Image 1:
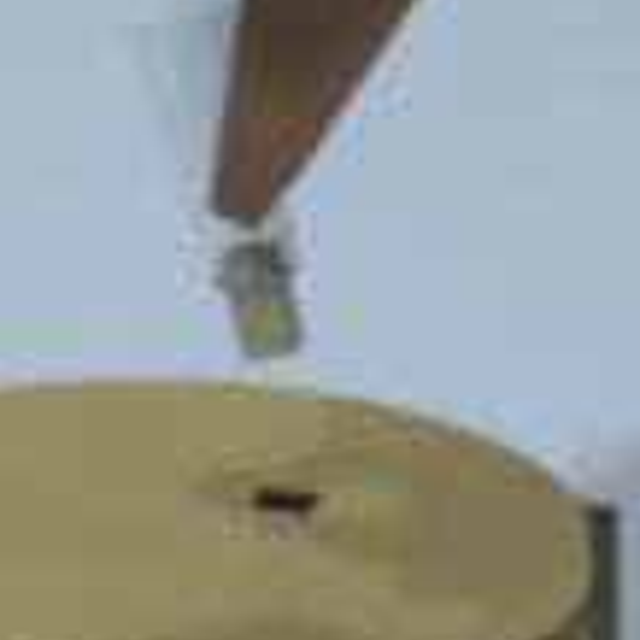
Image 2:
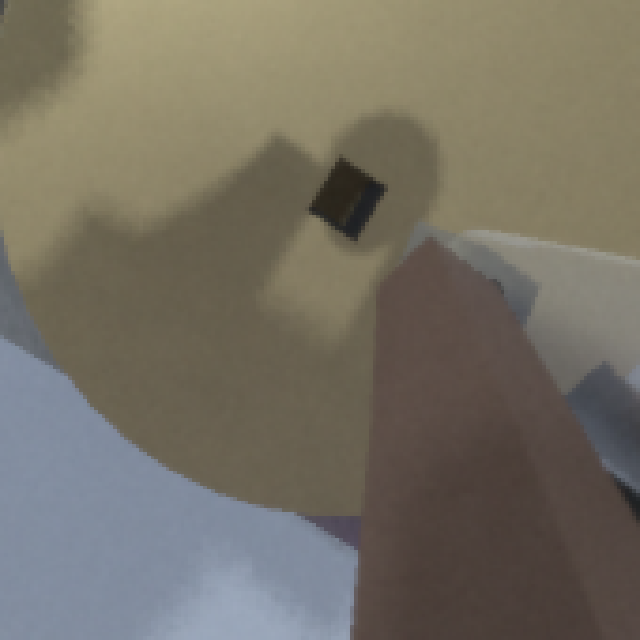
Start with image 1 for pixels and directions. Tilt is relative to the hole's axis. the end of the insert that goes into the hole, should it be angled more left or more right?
left

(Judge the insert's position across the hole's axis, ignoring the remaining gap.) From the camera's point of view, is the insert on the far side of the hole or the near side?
The far side

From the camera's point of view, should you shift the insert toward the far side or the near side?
The near side

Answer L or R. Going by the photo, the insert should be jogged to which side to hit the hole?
R

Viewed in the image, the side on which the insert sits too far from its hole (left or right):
Left
